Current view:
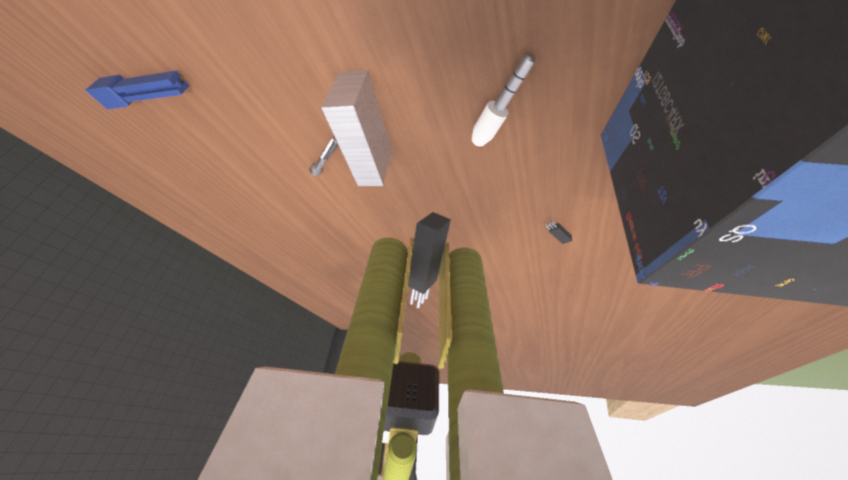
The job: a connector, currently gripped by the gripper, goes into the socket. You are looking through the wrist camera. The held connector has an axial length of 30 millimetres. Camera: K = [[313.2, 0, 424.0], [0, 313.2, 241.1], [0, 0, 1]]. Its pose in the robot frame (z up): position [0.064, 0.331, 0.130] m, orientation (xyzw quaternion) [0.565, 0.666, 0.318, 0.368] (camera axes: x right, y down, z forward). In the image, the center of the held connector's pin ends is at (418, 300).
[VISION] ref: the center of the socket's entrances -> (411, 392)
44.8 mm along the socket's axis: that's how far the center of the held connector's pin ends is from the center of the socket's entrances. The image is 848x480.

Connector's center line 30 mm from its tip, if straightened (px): (432, 224)
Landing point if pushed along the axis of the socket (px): (405, 375)
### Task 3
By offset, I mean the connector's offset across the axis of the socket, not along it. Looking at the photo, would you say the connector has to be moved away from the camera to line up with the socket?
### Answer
No
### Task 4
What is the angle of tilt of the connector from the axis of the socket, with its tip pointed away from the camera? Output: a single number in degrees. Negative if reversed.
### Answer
-3
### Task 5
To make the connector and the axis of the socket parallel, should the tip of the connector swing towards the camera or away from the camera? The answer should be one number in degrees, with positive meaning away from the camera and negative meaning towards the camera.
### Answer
3
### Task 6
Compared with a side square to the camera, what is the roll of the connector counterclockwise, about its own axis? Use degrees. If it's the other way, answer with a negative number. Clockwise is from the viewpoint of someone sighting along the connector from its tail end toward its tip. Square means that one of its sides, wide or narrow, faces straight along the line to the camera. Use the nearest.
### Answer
-24
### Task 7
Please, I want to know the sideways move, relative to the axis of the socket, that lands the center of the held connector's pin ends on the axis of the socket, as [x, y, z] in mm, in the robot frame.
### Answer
[-2.4, 3.5, 6.0]
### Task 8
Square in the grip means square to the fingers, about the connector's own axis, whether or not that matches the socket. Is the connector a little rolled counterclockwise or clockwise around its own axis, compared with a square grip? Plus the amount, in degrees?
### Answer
Clockwise, 29°
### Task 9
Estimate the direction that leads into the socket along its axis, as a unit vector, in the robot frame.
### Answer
[0.93, 0.00, 0.37]
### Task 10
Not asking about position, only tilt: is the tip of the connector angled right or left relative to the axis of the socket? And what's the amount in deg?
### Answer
Left, 1°
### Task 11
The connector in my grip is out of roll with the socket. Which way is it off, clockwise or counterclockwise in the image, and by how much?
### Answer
Clockwise, by 29°.
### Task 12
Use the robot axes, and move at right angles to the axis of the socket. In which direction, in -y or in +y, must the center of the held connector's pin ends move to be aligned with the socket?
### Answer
+y
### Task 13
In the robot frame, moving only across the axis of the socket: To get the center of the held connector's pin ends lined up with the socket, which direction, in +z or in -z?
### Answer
+z
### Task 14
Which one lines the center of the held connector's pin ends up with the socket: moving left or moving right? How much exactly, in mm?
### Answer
Right, 4 mm
